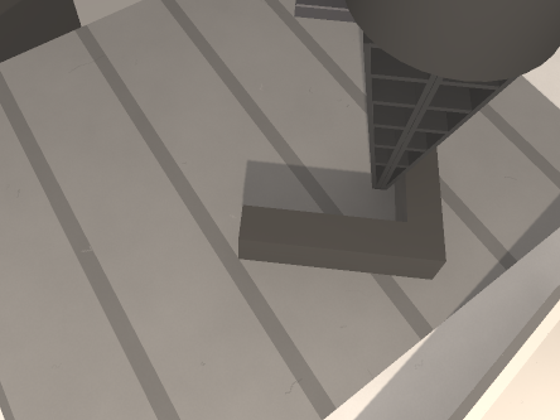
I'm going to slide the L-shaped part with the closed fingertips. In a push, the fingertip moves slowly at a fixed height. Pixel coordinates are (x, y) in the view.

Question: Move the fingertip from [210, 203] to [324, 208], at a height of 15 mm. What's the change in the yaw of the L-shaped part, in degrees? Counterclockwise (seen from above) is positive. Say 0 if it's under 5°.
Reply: 0
